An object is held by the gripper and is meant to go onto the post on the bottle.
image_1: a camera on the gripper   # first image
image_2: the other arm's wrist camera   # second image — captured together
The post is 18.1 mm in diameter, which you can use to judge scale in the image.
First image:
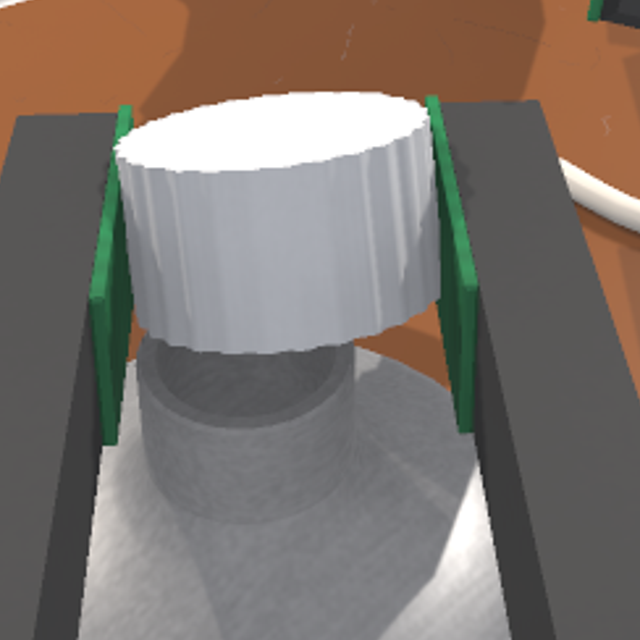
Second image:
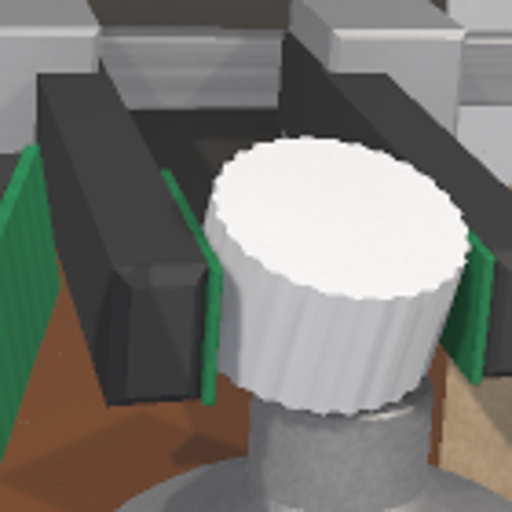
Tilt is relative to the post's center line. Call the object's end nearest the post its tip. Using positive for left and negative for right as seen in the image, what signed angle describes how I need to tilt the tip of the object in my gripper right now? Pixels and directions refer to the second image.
-10°
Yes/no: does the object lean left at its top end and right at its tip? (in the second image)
no
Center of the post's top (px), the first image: (245, 352)
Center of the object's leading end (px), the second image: (310, 324)
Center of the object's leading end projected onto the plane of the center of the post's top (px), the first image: (292, 351)
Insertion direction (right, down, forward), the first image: [0.01, 0.87, 0.49]
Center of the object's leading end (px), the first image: (290, 294)
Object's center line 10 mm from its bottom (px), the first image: (277, 174)
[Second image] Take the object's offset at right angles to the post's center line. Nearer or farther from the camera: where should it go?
farther
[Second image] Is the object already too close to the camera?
Yes
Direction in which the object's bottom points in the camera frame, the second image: [-0.27, 0.84, 0.47]
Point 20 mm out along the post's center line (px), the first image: (236, 151)
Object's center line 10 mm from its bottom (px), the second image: (334, 245)
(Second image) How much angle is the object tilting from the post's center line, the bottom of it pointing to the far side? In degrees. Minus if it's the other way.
18
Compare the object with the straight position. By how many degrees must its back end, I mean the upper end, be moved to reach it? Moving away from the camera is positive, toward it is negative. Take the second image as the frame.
+18°
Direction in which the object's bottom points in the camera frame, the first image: [0.10, 0.98, 0.16]
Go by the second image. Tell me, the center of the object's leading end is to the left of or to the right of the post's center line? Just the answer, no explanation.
Left
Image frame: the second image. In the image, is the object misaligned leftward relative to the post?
Yes
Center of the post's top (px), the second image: (344, 379)
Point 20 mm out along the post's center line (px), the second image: (357, 187)
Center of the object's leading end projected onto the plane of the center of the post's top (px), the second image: (307, 381)
